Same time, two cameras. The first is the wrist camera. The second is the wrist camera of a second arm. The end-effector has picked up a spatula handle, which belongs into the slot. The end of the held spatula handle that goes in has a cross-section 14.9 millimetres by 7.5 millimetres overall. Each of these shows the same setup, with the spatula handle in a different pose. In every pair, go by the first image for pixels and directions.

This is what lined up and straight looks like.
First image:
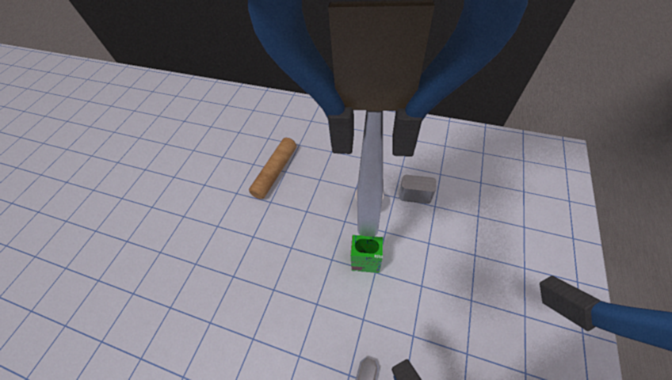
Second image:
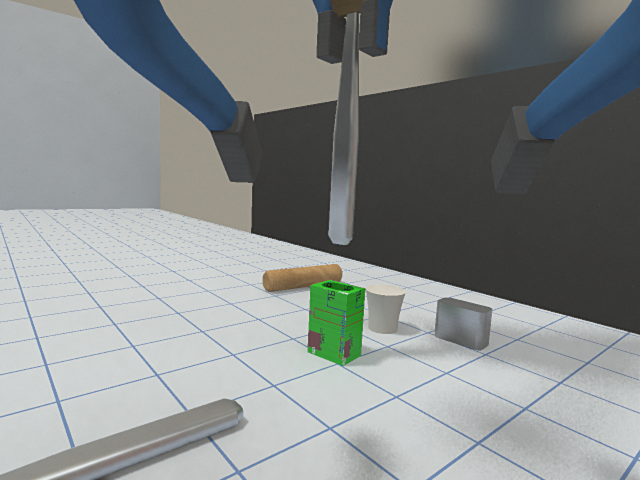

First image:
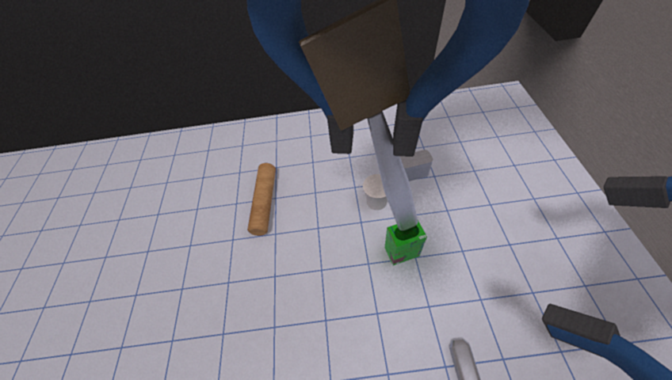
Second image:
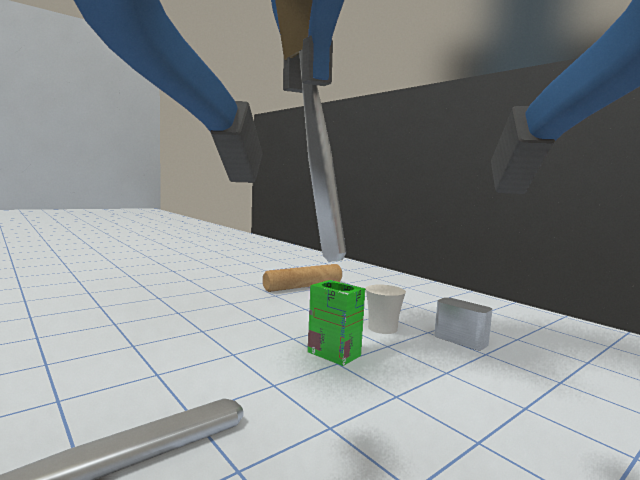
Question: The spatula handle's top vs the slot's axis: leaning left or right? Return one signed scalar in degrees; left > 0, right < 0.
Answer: 11

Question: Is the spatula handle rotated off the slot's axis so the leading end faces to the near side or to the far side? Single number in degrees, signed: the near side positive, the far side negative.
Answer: -9

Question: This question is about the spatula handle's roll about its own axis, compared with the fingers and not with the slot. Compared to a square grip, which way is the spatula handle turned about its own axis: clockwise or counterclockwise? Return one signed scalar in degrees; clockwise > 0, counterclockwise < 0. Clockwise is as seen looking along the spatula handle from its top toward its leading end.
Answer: -24

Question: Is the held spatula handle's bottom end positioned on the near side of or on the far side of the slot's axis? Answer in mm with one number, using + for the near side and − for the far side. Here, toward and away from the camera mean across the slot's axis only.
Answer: 2.3

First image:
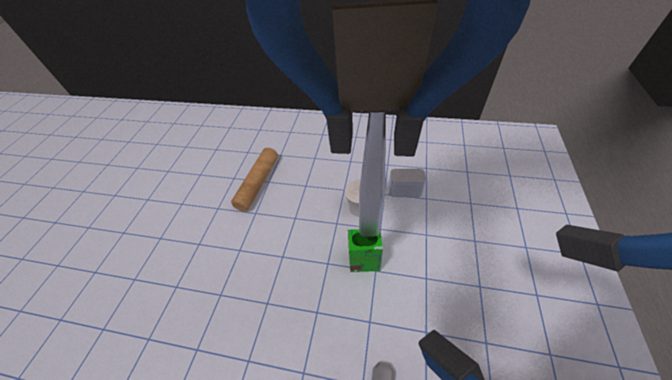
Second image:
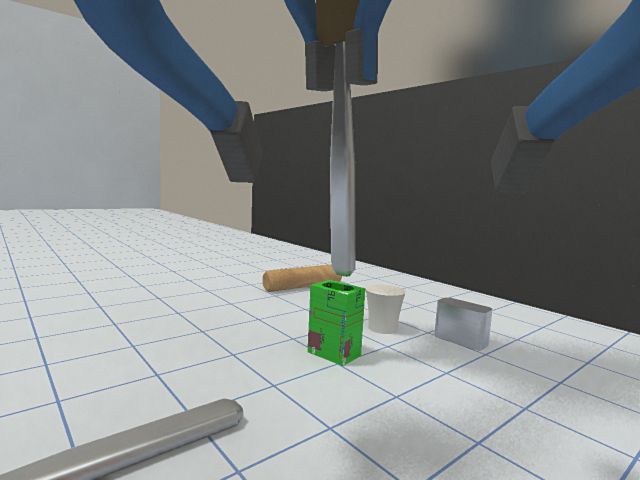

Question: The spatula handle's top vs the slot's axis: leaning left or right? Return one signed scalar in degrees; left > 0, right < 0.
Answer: -1

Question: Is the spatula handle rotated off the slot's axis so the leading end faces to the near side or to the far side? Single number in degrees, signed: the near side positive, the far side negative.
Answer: -6

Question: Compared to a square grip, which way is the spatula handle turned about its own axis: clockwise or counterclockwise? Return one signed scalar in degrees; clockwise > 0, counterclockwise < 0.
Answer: -5

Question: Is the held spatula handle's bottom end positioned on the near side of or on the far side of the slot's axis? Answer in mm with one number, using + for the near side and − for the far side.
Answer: -0.4

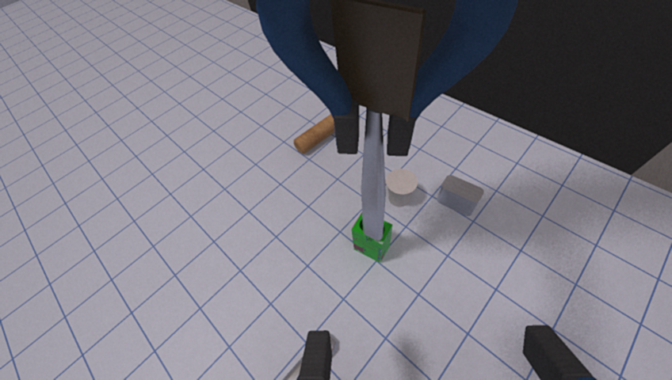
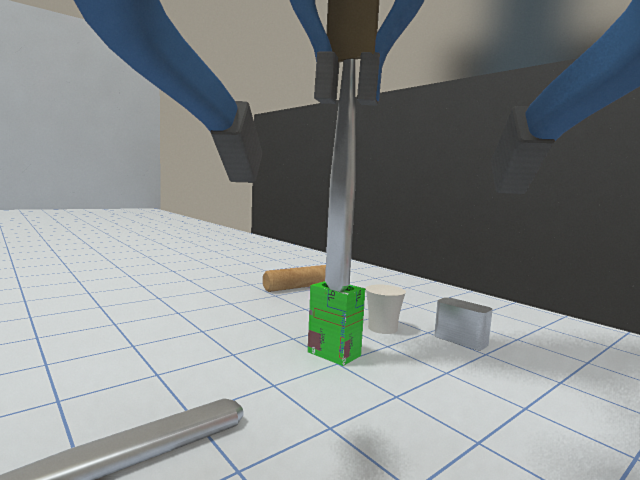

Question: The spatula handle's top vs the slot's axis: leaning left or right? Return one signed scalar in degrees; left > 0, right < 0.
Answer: 0

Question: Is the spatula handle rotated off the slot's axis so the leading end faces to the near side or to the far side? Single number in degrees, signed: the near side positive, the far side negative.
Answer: 0

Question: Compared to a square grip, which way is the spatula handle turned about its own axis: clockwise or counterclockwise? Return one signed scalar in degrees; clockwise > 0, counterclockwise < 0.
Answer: 26

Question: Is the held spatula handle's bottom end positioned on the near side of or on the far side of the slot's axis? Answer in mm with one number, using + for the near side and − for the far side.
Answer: 7.2

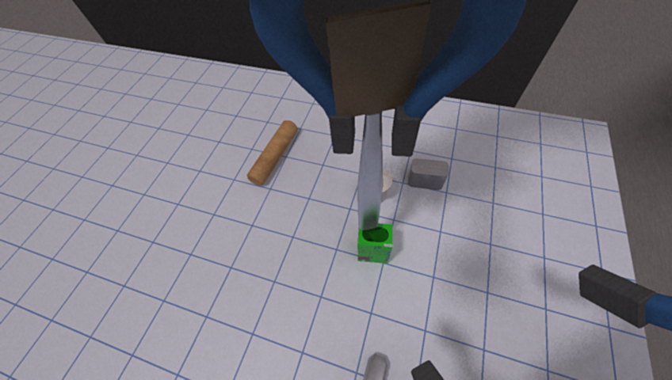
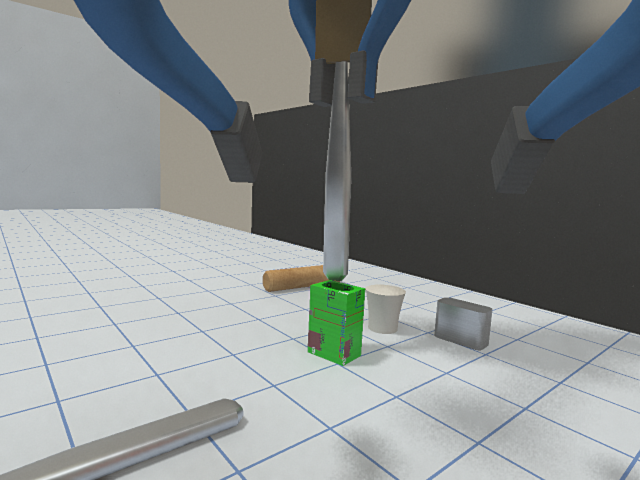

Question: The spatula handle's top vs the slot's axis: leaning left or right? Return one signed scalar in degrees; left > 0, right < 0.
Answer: 0

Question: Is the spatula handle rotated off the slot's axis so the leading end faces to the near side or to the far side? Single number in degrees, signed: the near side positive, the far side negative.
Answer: -2

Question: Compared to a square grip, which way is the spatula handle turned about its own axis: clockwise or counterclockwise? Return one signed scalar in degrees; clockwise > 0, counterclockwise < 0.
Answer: -16

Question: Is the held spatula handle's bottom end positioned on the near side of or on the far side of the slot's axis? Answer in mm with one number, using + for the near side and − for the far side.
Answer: -4.8

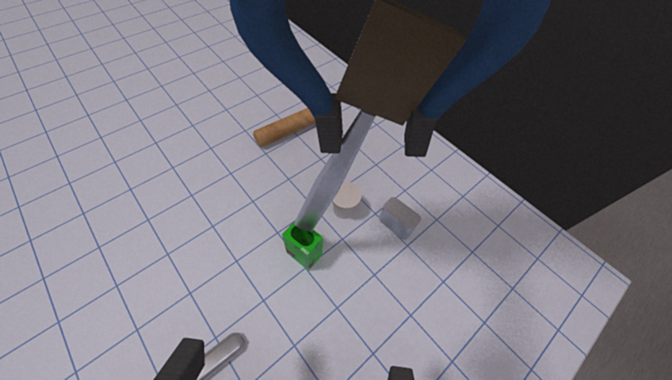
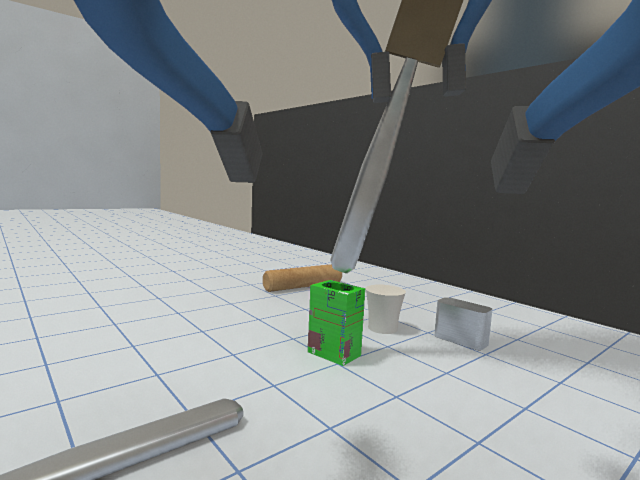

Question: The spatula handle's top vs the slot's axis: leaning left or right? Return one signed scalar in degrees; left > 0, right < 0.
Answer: -15

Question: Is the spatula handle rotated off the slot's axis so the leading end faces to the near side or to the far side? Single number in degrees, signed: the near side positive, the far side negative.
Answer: -3

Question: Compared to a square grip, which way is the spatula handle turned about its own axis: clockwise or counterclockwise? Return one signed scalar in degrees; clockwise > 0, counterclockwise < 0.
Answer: 4

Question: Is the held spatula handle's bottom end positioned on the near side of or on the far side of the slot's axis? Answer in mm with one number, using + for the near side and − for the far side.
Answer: -3.2
